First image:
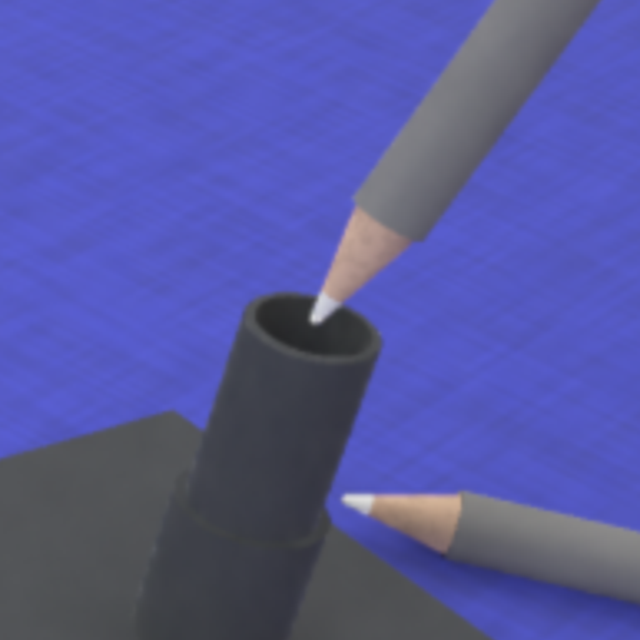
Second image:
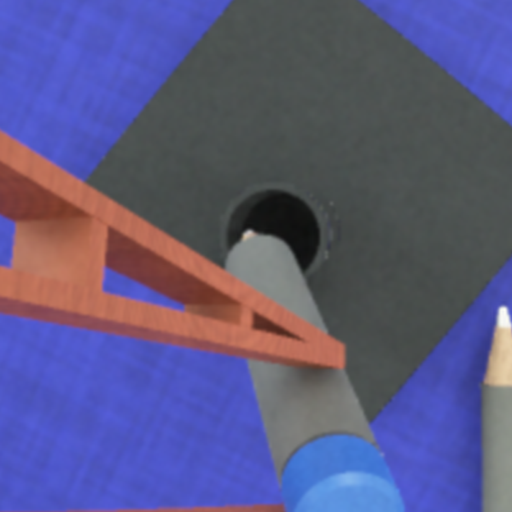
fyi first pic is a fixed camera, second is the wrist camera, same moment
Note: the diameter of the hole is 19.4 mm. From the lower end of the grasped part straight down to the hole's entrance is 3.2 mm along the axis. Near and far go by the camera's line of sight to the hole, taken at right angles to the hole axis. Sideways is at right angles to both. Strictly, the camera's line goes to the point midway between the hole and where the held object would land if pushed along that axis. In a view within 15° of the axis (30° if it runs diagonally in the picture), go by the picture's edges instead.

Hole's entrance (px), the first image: [313, 326]
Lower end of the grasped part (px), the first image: [313, 321]
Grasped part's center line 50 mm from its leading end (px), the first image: [504, 59]
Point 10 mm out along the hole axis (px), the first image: [331, 273]
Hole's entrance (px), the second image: [272, 236]
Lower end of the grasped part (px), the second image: [248, 234]
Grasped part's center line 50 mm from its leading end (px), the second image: [282, 332]
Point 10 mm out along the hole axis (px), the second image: [269, 237]
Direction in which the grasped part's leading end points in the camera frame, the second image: [-0.15, -0.36, 0.92]
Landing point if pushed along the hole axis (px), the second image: [250, 234]
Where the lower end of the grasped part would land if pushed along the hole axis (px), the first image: [308, 338]

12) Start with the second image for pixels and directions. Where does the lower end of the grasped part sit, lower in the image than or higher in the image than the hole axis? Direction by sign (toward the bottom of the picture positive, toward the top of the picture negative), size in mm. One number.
-0.5

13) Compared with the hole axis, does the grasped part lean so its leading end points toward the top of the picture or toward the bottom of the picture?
Up

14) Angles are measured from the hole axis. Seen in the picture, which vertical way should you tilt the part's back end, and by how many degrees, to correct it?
Up, 17°

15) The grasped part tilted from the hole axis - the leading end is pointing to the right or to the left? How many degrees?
Left, 11°

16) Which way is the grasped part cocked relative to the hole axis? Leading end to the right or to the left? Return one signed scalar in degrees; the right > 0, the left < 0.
-11

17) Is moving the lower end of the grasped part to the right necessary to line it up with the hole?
Yes
